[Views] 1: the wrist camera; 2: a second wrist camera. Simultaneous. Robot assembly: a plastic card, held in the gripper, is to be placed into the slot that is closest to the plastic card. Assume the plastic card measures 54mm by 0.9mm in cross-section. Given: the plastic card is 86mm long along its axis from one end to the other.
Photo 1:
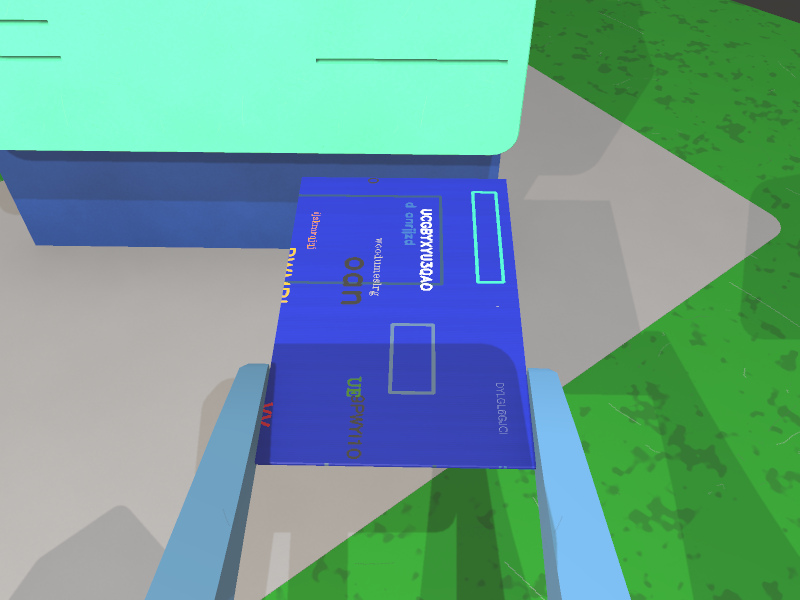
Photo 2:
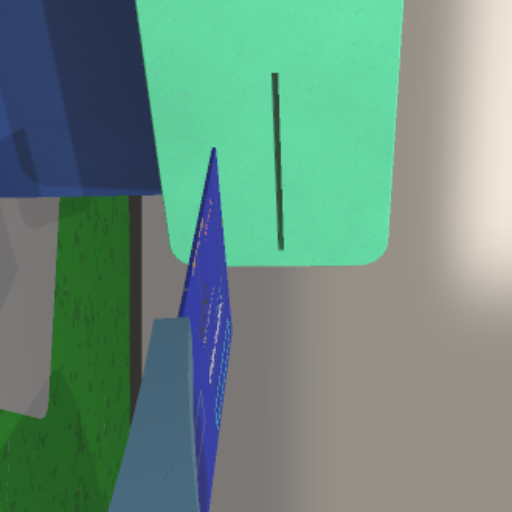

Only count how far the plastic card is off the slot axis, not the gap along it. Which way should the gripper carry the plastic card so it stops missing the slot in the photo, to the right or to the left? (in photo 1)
It should carry it to the right.

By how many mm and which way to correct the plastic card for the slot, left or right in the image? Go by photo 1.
1.1 mm right

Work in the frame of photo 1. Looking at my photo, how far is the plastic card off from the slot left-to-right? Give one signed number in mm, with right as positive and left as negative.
-1.1 mm

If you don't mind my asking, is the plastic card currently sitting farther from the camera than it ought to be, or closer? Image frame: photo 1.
farther

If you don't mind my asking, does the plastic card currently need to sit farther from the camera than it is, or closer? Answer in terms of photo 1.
closer
